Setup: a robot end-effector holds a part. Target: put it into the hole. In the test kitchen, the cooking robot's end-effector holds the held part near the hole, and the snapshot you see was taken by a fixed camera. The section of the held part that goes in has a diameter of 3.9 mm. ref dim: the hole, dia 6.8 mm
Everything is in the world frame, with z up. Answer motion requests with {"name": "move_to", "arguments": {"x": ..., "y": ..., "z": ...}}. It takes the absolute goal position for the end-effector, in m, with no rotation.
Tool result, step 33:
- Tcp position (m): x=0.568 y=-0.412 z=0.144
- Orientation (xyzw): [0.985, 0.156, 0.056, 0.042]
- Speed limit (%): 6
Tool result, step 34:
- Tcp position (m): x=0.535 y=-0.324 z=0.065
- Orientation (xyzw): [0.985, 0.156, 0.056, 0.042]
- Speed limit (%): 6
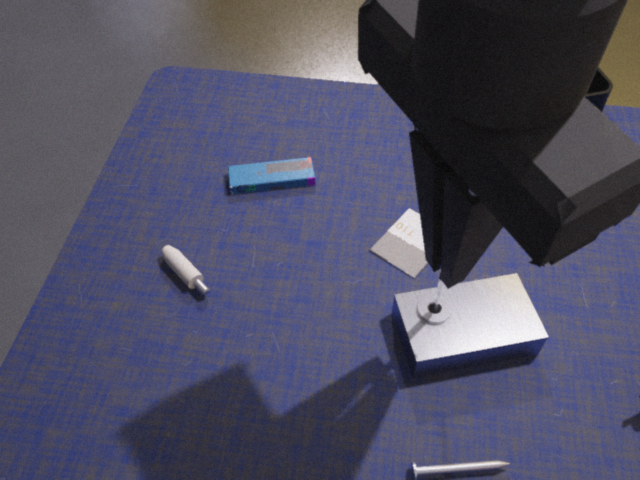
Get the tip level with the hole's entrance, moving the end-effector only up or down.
{"name": "move_to", "arguments": {"x": 0.535, "y": -0.324, "z": 0.061}}
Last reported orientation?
[0.985, 0.156, 0.056, 0.042]
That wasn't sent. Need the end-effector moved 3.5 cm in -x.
{"name": "move_to", "arguments": {"x": 0.500, "y": -0.324, "z": 0.065}}
